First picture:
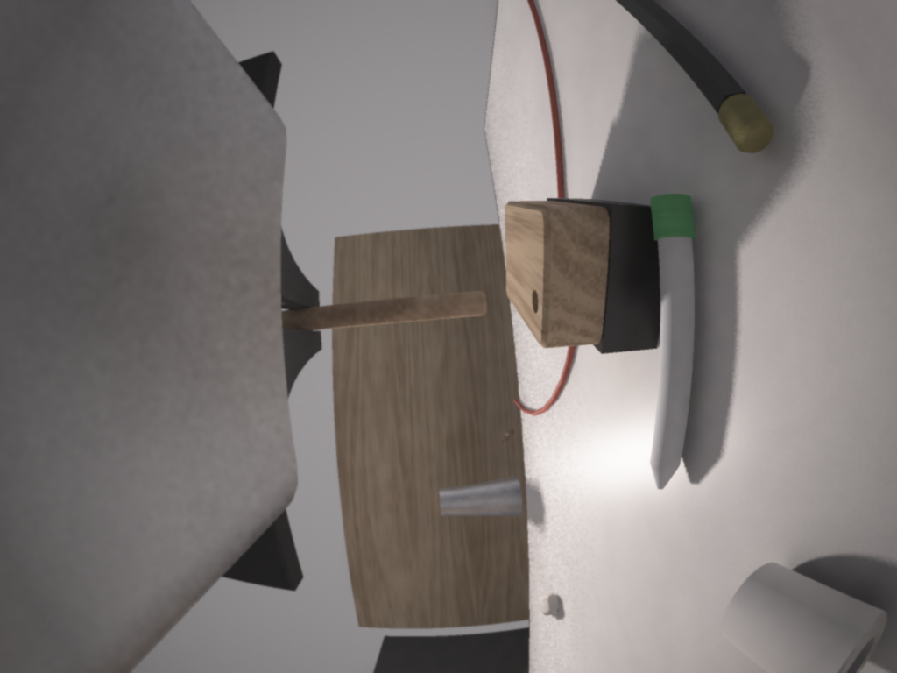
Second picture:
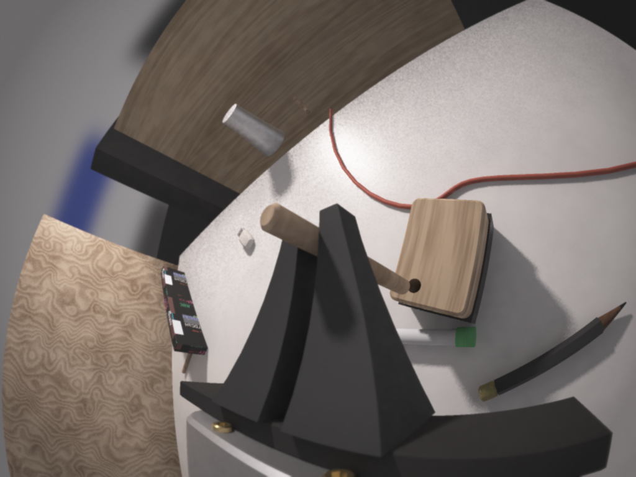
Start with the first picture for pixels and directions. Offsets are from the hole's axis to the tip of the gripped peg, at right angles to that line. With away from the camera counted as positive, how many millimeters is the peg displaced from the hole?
-3.3 mm
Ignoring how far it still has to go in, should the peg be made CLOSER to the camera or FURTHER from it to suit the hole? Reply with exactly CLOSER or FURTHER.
FURTHER
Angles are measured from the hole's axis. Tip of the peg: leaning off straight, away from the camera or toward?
Toward
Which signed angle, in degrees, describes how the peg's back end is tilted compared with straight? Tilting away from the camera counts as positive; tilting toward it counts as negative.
+2°
